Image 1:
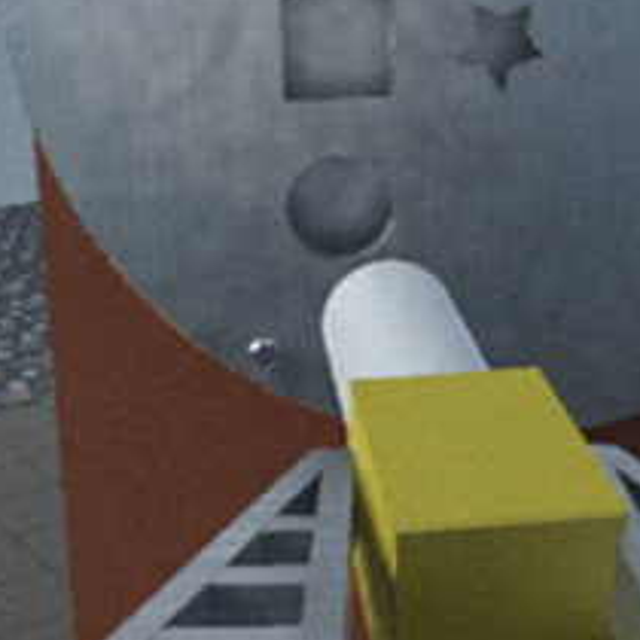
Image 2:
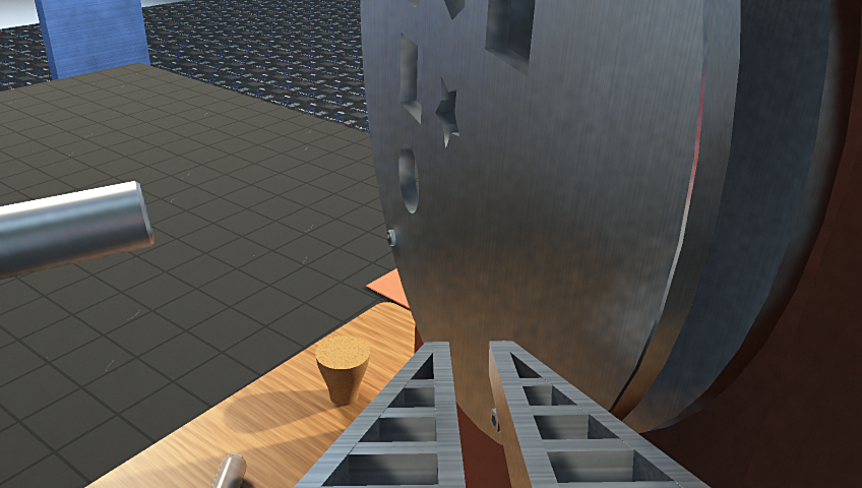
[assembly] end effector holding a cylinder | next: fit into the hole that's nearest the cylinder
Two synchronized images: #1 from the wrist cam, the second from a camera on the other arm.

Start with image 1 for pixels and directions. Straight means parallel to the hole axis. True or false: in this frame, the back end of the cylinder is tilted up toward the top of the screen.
False
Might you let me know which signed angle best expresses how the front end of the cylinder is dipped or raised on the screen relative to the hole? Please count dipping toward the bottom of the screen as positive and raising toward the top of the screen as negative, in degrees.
-4°
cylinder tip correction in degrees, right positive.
5
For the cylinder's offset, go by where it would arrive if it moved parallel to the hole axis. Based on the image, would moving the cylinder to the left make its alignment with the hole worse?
No
